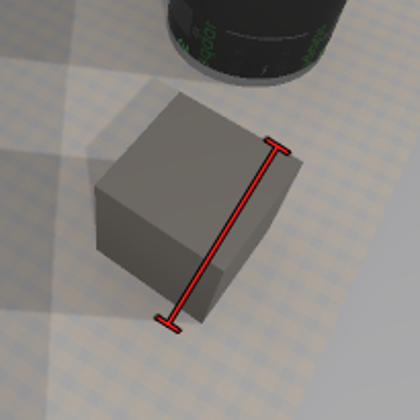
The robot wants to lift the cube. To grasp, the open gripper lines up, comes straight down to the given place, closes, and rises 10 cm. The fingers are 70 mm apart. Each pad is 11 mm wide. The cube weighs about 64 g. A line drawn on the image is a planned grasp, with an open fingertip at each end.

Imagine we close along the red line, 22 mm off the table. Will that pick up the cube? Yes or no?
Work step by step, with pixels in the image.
Open fingertips: [167, 324] and [277, 146]
Way in: clear.
The fingers overlap it by 20 mm from their tips.
Width at the pads: 41 mm
Once gripped, the pads press on it head-on.
Weight: about 64 g
Center of mass: [191, 209], 12 mm horizontally from the middle of where it's gripped
The pads can hold that.
Answer: Yes
